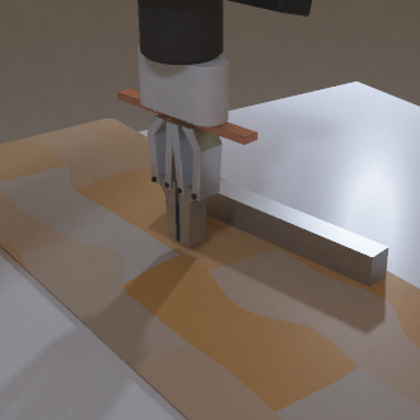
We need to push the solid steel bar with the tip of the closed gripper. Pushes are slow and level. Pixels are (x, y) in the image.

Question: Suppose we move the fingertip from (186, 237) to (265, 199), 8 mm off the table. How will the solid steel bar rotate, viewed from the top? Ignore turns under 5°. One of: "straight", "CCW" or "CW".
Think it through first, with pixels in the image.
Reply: In the image, it goes mostly right.
The center of mass is at (273, 222). Projected to the push's height, it's at (273, 227).
The push's line passes above the center of mass.
Pushing right, above the center of mass, turns it clockwise.
Answer: CW
